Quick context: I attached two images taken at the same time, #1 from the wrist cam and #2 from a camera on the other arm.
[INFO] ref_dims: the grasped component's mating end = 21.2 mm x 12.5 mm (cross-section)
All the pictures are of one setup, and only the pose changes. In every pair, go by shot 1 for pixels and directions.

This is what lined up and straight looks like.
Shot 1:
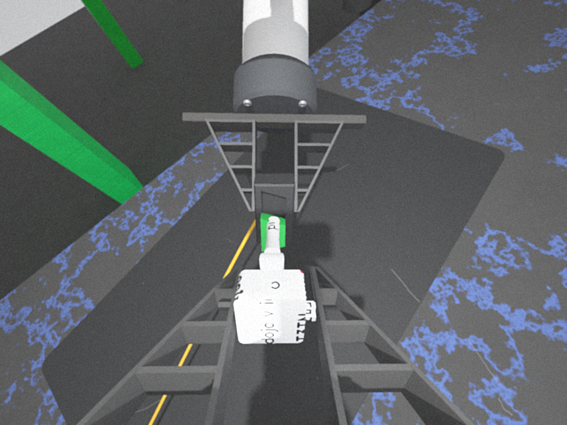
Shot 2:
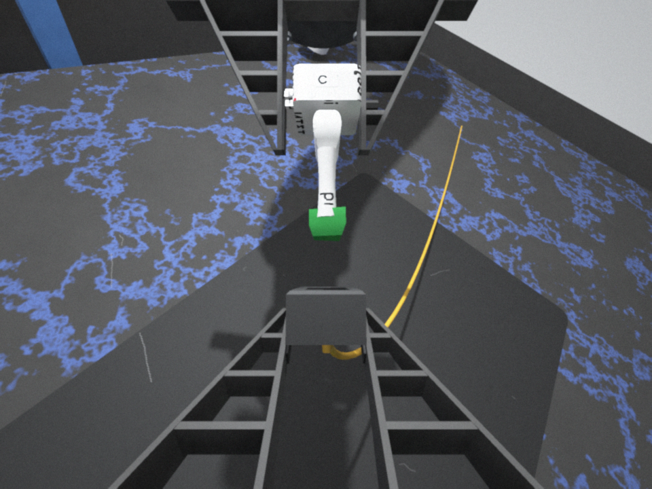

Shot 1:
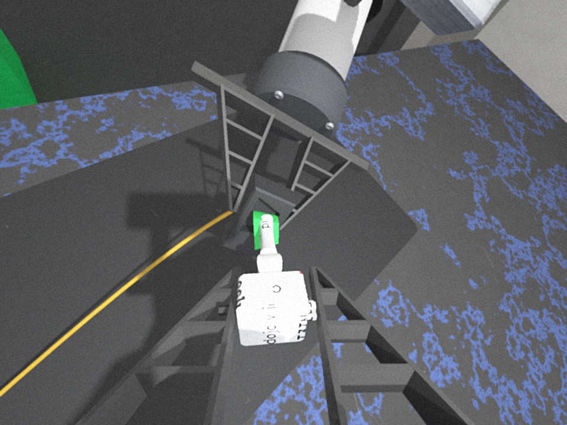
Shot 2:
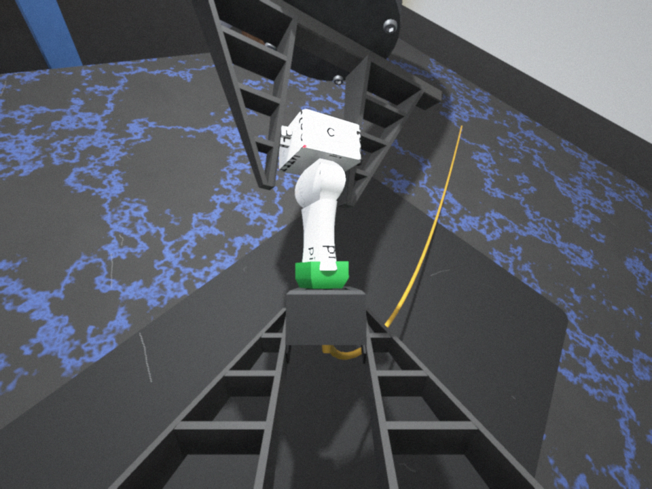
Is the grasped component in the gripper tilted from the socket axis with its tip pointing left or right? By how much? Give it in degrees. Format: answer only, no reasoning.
0°

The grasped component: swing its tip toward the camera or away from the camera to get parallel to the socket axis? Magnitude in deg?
0°

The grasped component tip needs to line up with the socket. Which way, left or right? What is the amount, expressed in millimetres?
2 mm left

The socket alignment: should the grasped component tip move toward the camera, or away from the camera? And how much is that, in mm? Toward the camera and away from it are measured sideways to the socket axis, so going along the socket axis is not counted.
2 mm toward
